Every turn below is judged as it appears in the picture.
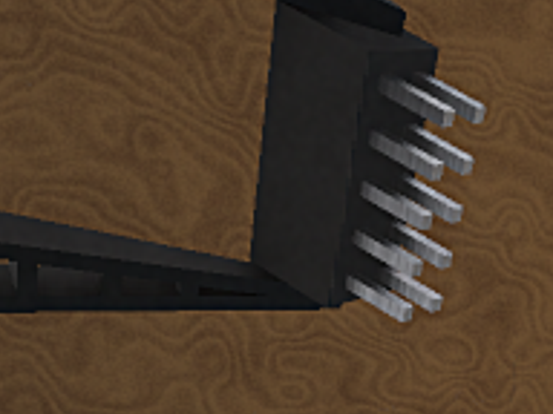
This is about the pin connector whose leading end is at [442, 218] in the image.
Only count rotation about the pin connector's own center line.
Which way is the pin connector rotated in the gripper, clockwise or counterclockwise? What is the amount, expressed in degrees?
counterclockwise, 4.8°
